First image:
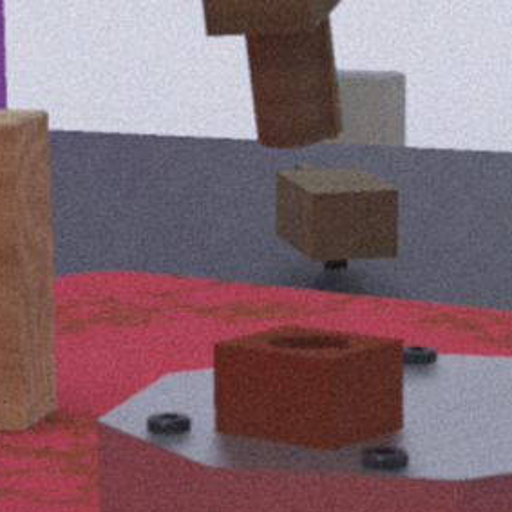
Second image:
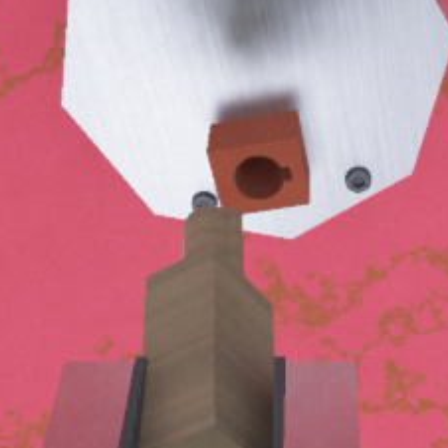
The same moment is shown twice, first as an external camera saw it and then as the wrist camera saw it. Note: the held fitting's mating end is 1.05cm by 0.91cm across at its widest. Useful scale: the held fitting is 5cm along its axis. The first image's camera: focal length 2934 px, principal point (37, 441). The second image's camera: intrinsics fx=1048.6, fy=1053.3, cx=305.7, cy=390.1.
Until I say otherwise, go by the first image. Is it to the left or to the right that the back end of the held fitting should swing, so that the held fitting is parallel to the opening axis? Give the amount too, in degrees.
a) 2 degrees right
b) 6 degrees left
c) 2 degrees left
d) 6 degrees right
d
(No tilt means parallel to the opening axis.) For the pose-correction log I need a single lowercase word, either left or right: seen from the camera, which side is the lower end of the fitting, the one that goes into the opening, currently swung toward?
right
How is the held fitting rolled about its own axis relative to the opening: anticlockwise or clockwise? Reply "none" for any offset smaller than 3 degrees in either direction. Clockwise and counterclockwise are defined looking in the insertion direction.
Anticlockwise
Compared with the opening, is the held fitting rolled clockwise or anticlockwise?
Anticlockwise
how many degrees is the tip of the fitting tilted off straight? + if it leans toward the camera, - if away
-10°
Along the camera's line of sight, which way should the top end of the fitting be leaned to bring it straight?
Away from the camera
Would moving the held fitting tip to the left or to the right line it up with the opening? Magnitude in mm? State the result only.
Right, 1.5 mm
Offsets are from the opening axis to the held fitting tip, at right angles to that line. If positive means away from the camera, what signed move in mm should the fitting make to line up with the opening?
-9.0 mm
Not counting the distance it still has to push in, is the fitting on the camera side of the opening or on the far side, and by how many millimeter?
On the far side, 9.0 mm.
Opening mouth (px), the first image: (307, 341)
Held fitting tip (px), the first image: (294, 137)
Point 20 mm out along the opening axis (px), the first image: (306, 178)
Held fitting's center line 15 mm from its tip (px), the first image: (279, 19)
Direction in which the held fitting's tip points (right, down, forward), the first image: [0.15, 0.91, 0.38]
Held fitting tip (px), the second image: (210, 224)
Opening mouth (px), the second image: (259, 178)
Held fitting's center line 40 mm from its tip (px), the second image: (210, 410)
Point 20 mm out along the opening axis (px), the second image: (255, 236)
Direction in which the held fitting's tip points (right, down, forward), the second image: [-0.06, -0.80, 0.60]
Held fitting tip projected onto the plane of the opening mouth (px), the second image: (218, 155)
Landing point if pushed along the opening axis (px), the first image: (295, 327)
